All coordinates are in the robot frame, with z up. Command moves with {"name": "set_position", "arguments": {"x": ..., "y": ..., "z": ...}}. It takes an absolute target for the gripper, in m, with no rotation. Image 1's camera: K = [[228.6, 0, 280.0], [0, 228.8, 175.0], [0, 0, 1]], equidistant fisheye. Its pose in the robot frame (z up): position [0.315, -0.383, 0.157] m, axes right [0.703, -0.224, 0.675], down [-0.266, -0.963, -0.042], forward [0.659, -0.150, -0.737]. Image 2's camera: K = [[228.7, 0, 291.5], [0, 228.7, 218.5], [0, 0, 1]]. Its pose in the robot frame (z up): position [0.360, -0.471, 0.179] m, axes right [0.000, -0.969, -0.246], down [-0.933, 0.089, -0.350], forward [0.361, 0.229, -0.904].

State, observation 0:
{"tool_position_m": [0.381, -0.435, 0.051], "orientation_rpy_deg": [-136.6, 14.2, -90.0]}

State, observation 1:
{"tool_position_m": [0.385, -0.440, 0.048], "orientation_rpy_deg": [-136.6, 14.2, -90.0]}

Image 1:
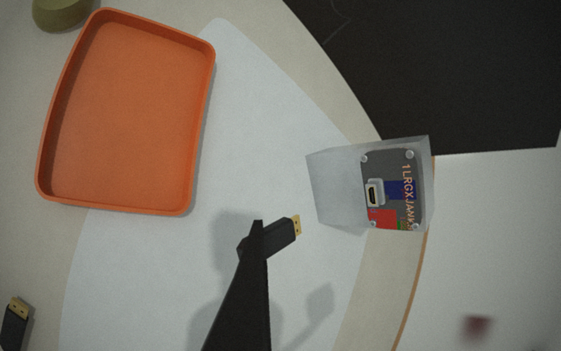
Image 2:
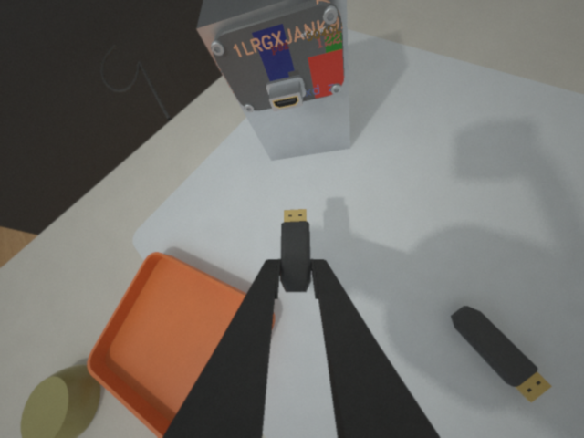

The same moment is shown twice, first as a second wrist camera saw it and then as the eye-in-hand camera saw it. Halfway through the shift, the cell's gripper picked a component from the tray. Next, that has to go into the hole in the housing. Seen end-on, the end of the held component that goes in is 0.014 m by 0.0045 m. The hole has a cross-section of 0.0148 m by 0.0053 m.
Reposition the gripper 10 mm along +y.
{"name": "set_position", "arguments": {"x": 0.385, "y": -0.430, "z": 0.048}}
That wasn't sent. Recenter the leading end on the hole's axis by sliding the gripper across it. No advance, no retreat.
{"name": "set_position", "arguments": {"x": 0.385, "y": -0.441, "z": 0.075}}
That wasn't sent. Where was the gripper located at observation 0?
[0.381, -0.435, 0.051]
